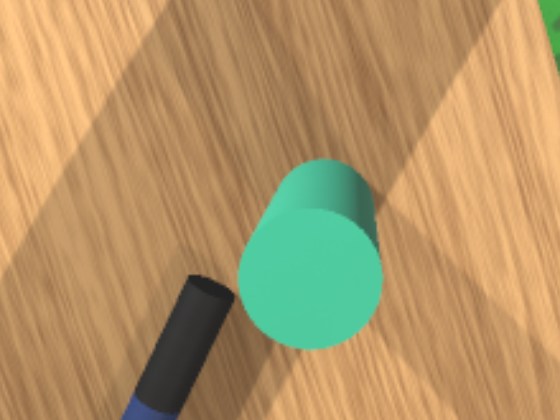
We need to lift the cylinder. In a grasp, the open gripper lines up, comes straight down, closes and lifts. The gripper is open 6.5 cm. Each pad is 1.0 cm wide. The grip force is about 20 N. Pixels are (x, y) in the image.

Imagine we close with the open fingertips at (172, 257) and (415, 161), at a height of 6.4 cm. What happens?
It's held firmly, and lifts cleanly.
